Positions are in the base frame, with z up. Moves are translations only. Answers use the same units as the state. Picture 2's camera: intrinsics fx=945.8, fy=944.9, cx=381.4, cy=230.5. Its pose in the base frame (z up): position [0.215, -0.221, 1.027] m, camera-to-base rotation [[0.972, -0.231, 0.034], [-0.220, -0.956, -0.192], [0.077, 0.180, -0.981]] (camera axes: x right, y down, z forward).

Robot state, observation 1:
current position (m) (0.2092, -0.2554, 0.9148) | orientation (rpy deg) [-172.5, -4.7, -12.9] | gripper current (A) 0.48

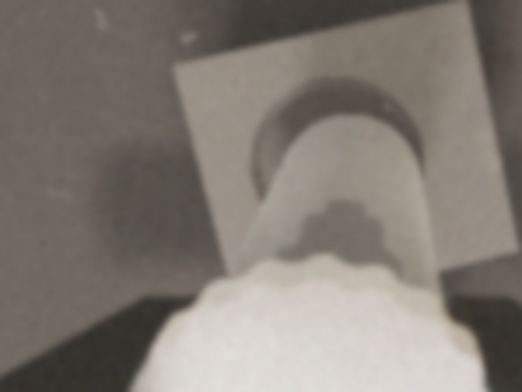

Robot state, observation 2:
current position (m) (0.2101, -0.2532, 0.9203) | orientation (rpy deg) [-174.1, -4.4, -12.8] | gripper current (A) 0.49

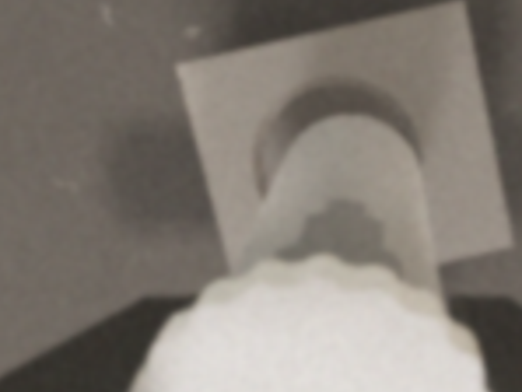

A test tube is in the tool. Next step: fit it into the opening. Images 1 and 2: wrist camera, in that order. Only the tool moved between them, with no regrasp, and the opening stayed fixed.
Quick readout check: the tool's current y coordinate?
-0.2532 m
